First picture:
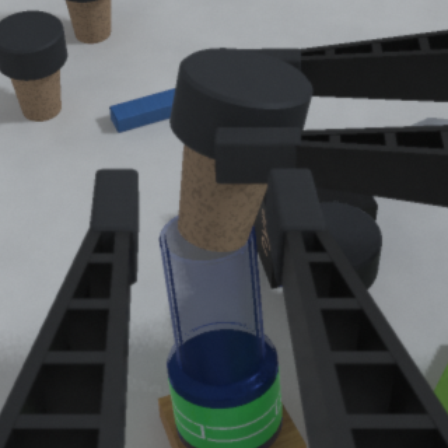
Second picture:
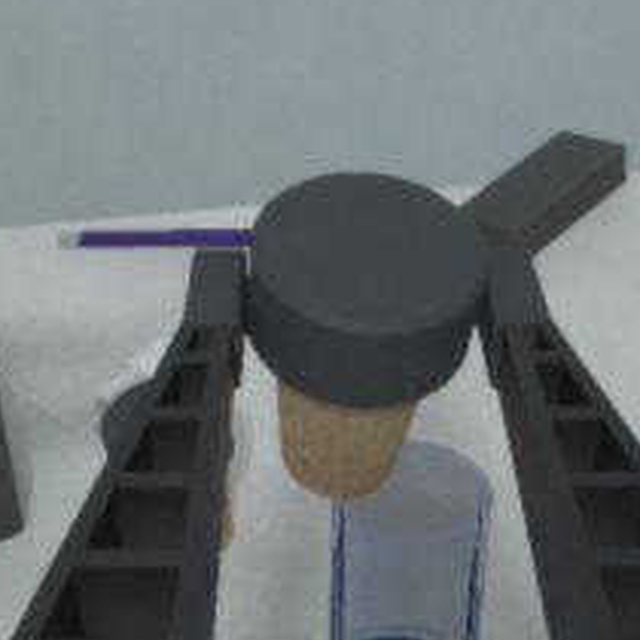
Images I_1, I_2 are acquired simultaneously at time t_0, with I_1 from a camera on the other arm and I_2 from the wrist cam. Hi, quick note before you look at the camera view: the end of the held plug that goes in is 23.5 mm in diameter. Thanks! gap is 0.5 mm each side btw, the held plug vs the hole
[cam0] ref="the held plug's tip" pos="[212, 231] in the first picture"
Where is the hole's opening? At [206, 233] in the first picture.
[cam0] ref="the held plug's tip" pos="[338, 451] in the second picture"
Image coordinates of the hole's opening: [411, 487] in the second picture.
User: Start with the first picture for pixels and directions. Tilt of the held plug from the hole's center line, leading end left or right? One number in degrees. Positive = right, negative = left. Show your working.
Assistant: Leading end at [212, 231]
30 mm back along its center line: [234, 131]
If it were straight, that would be at [201, 134]
The difference has a component of 32.7 px right
At about 4.03 px/mm, that's 32.7 / 4.03 = 8.1 mm
Its back end leans asin(8.1 / 30) = 16° that way, so its leading end points left
Answer: -16

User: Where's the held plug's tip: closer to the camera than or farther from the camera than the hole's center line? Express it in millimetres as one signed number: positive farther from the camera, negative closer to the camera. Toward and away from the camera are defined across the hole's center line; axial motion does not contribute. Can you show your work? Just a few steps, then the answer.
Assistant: The first picture: leading end at [212, 231], hole at [206, 233]
The second picture: leading end at [338, 451], hole at [411, 487]
Let g be the gap along the axis, d the offset away from the first picture's camera, and s the offset to the right in the first picture
s ≈ 1.7 mm
In the first picture it looks 0.5 mm out along the axis: 0.8 g + 0.59 d = 0.5
In the second picture it looks -12.1 mm across the axis (right is positive): 0.97 d + 0.25 s = -12.1
Solving: g = 10.1 mm, d = -12.9 mm
Answer: -12.9

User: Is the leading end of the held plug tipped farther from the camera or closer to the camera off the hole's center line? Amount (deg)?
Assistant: 2° closer
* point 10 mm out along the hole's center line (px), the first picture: [203, 205]
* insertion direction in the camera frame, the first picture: [0.13, 0.83, 0.54]
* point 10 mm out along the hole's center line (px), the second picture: [413, 439]
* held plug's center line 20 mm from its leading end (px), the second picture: [350, 369]
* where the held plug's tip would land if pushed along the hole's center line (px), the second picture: [337, 500]
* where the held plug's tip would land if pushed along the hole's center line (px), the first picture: [216, 261]
